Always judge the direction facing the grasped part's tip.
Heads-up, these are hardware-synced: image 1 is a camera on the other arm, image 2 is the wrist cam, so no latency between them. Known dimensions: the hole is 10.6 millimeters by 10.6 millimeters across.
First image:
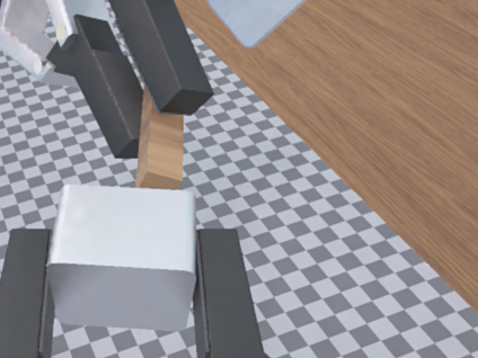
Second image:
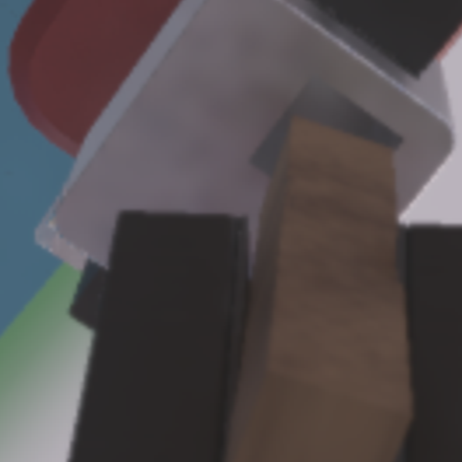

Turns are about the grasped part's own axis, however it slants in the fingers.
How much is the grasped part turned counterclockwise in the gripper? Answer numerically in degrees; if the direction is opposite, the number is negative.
17

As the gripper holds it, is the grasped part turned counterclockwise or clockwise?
Counterclockwise
